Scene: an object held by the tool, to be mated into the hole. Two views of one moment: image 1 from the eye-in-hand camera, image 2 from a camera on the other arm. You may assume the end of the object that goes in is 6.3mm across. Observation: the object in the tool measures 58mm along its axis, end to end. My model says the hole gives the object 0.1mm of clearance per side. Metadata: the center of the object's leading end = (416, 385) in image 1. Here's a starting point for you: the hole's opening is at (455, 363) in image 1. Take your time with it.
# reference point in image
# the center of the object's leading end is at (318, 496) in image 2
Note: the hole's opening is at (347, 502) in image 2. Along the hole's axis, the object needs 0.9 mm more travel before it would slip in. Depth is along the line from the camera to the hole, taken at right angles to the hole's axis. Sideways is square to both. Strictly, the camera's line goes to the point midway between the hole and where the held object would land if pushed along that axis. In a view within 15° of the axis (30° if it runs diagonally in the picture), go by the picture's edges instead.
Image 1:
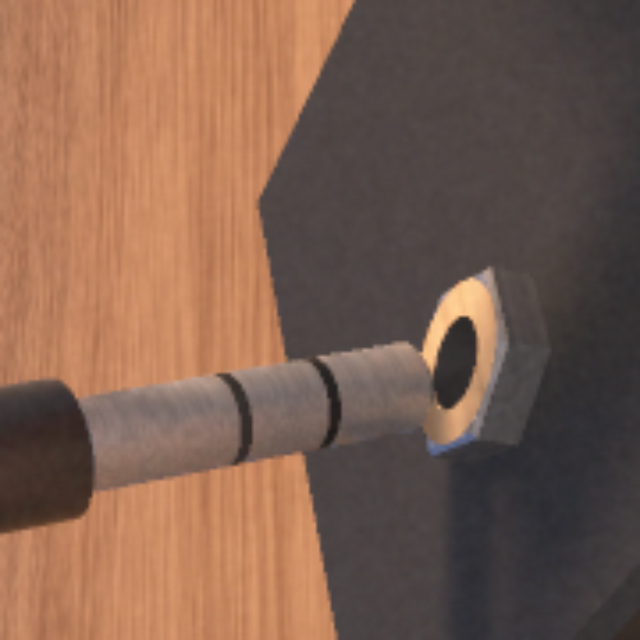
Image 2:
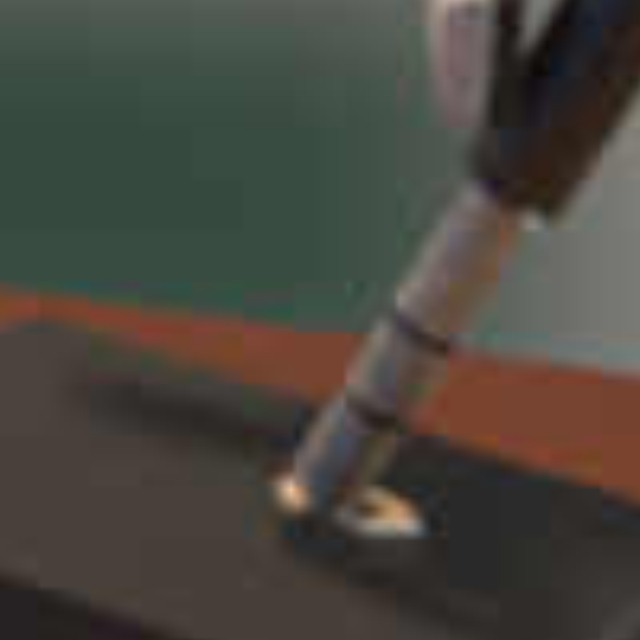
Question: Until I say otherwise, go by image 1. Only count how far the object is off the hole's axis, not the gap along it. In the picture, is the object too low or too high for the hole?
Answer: It's too low in the picture.

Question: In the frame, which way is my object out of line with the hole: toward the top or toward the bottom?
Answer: bottom

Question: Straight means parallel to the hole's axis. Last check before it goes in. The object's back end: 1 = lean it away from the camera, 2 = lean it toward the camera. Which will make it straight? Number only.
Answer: 1

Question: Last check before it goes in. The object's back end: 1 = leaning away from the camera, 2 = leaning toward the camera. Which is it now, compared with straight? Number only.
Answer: 2

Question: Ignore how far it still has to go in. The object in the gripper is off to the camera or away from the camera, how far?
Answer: Away from the camera, 3.9 mm.

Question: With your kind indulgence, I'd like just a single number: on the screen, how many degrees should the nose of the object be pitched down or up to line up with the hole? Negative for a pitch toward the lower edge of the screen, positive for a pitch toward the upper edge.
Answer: -16°

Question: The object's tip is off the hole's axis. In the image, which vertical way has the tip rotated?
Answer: Up

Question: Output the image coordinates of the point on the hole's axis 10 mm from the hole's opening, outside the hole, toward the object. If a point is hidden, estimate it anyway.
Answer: (332, 340)

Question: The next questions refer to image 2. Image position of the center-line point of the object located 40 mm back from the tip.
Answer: (584, 71)

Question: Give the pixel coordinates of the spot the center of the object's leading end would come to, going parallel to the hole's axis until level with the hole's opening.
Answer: (316, 506)

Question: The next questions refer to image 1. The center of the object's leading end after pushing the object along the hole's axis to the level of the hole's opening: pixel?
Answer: (426, 387)

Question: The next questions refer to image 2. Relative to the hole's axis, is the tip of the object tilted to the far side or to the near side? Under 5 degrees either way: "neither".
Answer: far side

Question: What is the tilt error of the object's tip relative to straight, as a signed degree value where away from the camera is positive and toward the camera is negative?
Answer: +9°
